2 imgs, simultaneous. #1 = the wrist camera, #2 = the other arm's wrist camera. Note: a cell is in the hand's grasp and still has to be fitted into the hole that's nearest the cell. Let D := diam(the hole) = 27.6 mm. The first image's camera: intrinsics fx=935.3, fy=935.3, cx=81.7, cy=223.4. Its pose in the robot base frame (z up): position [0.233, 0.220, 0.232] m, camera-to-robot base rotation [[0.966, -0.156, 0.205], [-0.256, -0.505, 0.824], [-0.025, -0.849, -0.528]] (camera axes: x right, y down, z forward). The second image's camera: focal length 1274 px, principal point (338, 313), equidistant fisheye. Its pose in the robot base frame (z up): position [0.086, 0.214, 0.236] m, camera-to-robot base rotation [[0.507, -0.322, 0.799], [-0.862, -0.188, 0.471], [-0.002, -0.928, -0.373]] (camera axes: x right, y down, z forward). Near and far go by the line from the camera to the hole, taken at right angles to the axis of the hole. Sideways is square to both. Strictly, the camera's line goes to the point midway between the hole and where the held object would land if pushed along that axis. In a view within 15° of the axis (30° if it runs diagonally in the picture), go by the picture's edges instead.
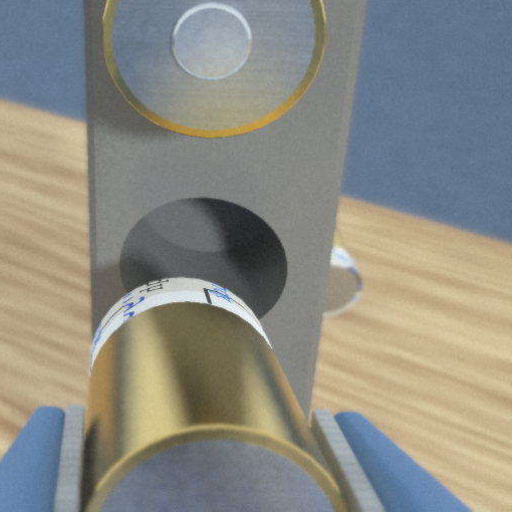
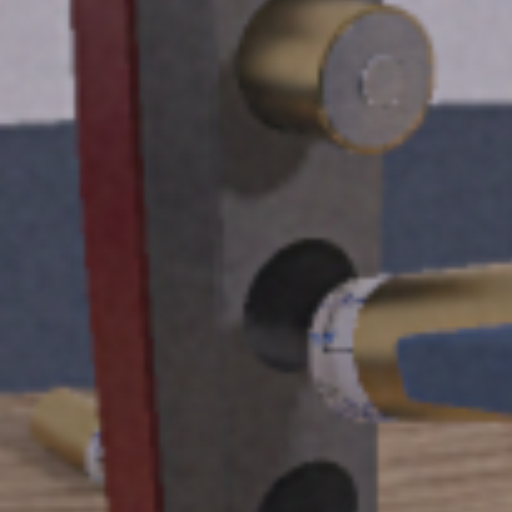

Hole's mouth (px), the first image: (202, 269)
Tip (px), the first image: (179, 362)
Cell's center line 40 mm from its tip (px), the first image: (205, 501)
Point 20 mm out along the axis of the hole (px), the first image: (196, 346)
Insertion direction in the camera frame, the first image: [0.15, -0.53, 0.84]
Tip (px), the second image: (363, 350)
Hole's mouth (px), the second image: (302, 305)
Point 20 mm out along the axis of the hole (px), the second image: (364, 338)
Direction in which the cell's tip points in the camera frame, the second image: [-0.64, 0.05, 0.76]
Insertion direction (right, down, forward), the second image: [-0.59, -0.30, 0.75]
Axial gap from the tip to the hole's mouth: 0.023 m
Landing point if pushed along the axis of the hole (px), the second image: (292, 312)
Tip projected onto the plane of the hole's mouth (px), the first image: (187, 272)

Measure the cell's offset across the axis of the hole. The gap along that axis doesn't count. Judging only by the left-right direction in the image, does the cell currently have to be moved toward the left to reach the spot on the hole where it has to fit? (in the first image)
No

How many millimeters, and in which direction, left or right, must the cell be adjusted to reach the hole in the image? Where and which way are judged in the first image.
2 mm, right

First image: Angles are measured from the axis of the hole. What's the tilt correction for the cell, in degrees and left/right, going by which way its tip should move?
6.1° right

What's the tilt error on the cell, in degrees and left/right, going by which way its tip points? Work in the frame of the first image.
6.1° left

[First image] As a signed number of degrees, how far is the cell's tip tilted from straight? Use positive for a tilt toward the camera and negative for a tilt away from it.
-19.8°

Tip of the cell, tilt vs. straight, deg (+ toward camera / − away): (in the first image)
-19.8°

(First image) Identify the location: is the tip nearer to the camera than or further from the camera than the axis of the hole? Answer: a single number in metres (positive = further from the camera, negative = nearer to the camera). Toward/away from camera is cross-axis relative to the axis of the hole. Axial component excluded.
0.001
